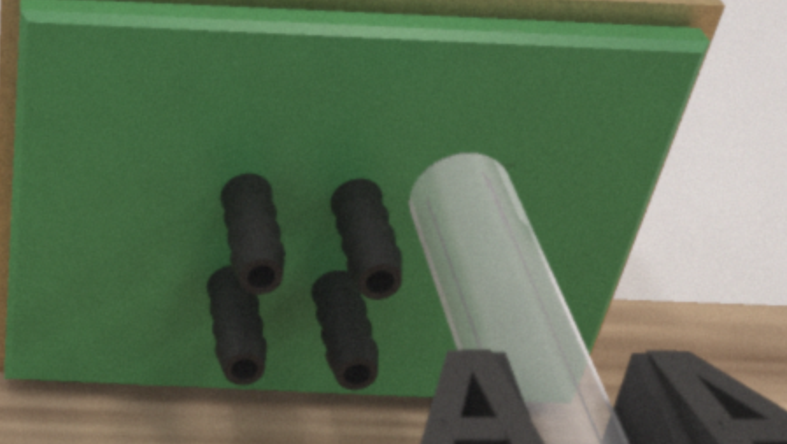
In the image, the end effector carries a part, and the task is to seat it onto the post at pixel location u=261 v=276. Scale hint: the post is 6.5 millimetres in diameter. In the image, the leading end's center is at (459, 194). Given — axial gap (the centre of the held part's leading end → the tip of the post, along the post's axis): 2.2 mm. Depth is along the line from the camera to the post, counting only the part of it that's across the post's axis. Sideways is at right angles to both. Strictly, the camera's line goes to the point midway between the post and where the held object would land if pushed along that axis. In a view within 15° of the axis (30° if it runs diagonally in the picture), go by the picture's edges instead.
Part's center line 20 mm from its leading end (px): (502, 304)
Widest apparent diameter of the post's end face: 44 px
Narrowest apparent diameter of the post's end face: 35 px
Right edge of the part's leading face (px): (509, 179)
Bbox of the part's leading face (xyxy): [409, 152, 509, 235]
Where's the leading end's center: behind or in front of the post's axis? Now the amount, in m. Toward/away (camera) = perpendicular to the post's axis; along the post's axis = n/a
In front, 0.0046 m
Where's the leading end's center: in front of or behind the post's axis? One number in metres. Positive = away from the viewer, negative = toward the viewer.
-0.0046
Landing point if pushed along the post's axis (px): (454, 184)
